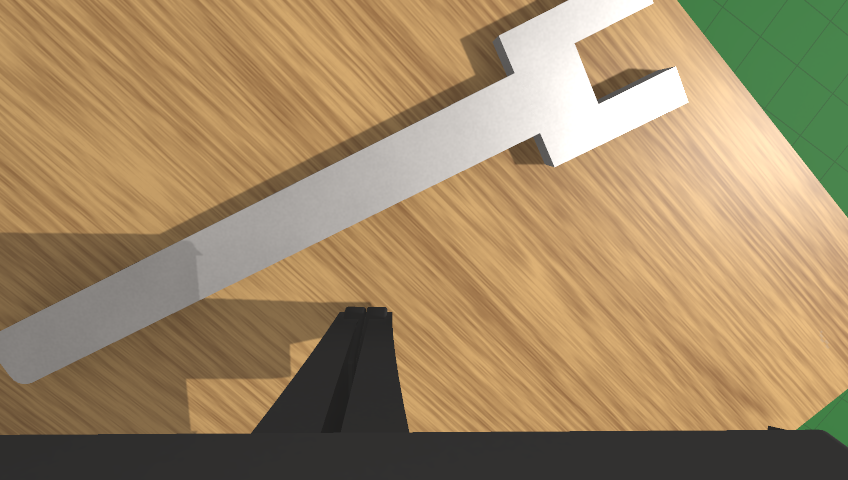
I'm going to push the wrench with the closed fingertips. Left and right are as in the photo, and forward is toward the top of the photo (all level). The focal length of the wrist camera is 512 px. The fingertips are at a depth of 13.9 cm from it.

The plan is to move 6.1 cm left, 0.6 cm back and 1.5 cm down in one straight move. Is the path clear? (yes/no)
no
